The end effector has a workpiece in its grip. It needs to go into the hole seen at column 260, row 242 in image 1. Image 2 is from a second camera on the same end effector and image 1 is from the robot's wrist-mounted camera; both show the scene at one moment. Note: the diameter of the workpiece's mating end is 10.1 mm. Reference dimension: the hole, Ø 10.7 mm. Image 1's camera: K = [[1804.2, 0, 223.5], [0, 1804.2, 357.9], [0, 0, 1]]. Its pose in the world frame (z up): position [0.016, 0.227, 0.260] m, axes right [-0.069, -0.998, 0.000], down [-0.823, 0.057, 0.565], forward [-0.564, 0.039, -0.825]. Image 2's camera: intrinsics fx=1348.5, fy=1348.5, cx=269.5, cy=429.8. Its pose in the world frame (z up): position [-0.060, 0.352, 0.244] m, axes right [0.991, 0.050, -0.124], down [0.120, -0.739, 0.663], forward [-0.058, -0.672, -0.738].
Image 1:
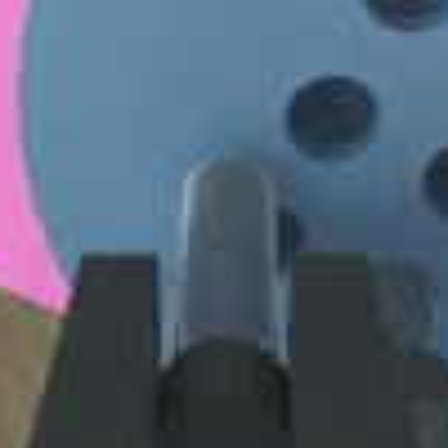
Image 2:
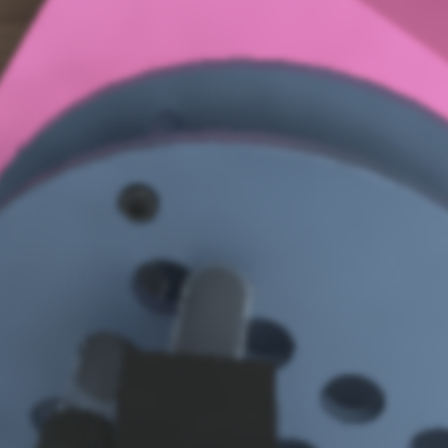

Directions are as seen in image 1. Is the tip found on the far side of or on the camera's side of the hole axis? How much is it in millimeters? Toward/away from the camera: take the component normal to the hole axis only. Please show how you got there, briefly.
Image 1: tip at (229,187), hole at (260,242)
Image 2: tip at (219,285), hole at (165,288)
Let g be the gap along the axis, d the offset away from image 1's camera, and s the offset to the right in image 1
s ≈ -3.4 mm
In image 1 it looks -6.2 mm out along the axis: 0.51 g + 0.86 d + 0.01 s = -6.2
In image 2 it looks 7.5 mm across the axis (right is positive): -0.98 d + 0.2 s = 7.5
Solving: g = 2.0 mm, d = -8.3 mm
So: Camera's side, 8.3 mm
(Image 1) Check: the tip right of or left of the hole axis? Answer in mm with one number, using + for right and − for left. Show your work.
Tip at (229,187), hole at (260,242)
Gap along the axis ≈ 2.0 mm
Pushed straight in, it lands at (229,179)
Its miss has a component of 30.0 px left
Scale that way ≈ 8.78 px/mm
Offset = 30.0 / 8.78 = 3.4 mm
So: -3.4
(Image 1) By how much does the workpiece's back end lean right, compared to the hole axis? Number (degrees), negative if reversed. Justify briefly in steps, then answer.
Tip at (229,187)
30 mm back along its center line: (226,327)
If it were straight, that would be at (230,337)
The difference has a component of 3.5 px left
At about 10.23 px/mm, that's 3.5 / 10.23 = 0.3 mm
Its back end leans asin(0.3 / 30) = 1° that way, so its tip points right
So: -1
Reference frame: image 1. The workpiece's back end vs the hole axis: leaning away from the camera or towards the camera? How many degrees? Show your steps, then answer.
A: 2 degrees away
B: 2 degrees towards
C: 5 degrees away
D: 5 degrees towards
If it were straight, the workpiece would be seen about 29° from end-on
It's seen about 27° from end-on
Its back end leans 29 - 27 = 2° towards the camera, so its tip points away from the camera
So: B
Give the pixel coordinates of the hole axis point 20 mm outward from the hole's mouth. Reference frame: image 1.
(263,339)
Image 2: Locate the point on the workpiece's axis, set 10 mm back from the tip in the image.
(211,326)
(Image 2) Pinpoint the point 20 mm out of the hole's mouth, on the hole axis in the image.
(139,371)
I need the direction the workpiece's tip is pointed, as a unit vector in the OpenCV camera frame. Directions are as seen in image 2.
[0.09, -0.66, 0.75]
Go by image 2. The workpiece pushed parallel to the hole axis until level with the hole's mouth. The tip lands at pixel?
(221,278)
